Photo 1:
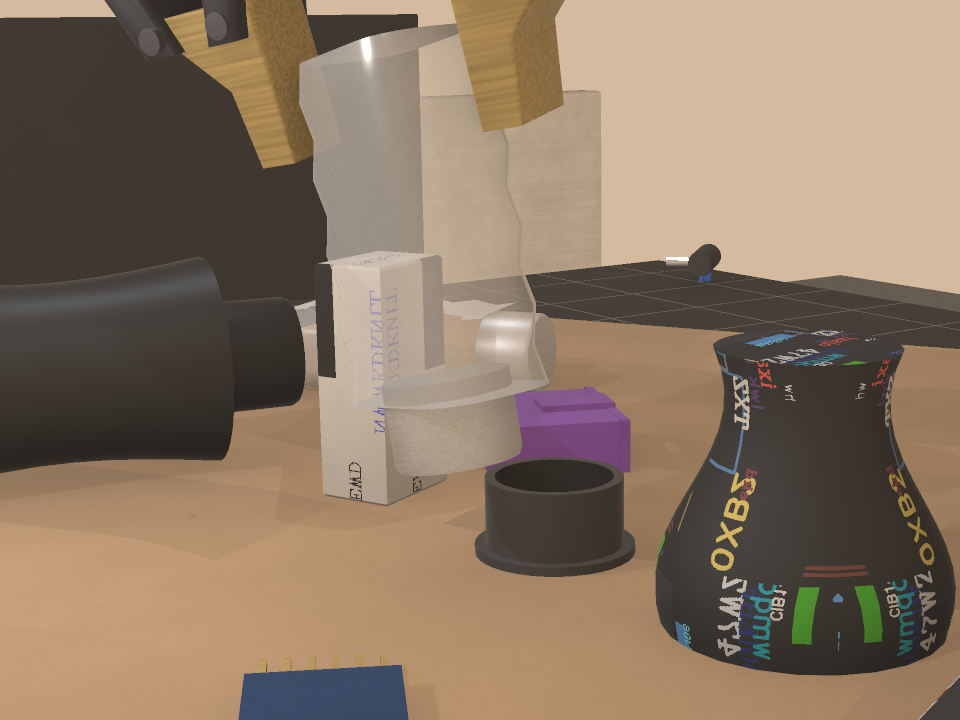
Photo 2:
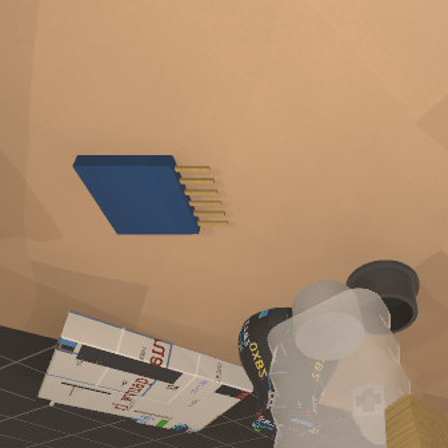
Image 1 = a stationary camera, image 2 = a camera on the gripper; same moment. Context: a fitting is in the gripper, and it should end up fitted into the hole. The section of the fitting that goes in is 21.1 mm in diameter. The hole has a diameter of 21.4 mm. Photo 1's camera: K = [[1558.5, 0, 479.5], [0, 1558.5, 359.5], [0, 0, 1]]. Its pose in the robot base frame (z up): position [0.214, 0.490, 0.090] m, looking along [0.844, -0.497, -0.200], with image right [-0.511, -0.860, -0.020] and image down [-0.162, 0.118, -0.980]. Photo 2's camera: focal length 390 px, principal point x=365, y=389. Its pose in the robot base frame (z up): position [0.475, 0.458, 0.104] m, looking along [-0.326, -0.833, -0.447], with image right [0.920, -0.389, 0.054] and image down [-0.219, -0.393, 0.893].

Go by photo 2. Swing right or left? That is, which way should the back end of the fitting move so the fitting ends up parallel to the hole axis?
left

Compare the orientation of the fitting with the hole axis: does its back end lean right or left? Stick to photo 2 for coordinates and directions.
right

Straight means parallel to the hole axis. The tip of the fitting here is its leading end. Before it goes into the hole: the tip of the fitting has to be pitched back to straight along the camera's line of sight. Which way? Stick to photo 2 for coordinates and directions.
Toward the lens

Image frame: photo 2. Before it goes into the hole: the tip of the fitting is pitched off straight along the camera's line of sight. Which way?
Away from the lens

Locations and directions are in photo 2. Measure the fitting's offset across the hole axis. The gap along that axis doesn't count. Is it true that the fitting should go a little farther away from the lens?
Yes

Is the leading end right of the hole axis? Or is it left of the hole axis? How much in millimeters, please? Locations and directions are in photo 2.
20.5 mm left
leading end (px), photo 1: x=460, y=461
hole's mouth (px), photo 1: x=554, y=475
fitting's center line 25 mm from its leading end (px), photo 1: x=433, y=310
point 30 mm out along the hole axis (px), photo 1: x=552, y=310
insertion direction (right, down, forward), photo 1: [0.02, 0.98, 0.20]
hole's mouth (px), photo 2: x=384, y=316
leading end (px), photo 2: x=325, y=305
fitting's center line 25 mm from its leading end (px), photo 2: x=335, y=365
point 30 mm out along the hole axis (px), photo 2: x=391, y=386
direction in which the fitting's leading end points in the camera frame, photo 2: [-0.17, -0.81, 0.56]
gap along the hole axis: 9.2 mm
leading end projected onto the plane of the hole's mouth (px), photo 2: x=324, y=282
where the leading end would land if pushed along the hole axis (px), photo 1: x=461, y=515

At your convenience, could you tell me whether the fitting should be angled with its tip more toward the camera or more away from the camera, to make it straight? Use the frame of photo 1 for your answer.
Away

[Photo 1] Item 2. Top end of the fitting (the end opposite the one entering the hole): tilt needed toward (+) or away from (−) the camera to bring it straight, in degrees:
5.8°
